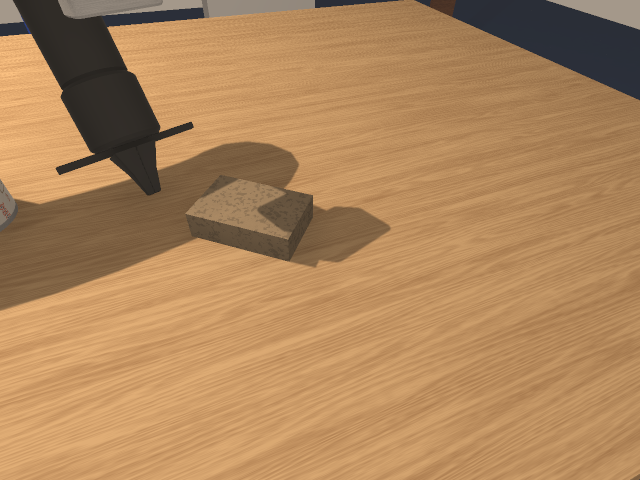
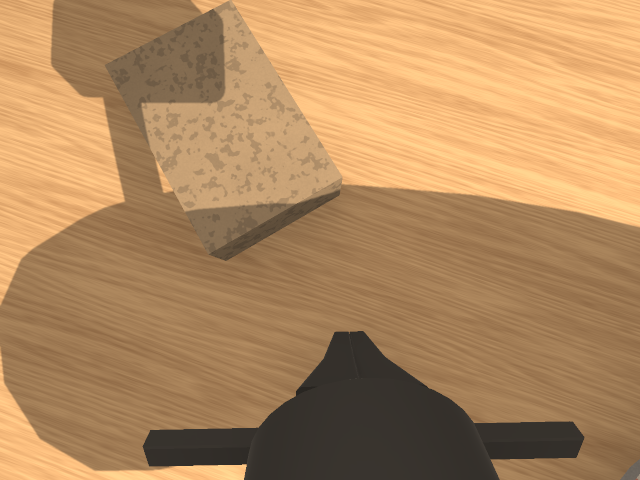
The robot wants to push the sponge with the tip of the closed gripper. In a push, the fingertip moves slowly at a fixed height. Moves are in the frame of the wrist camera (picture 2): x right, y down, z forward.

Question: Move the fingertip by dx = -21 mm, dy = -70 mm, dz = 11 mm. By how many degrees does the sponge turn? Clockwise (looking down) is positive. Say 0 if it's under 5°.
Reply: -10
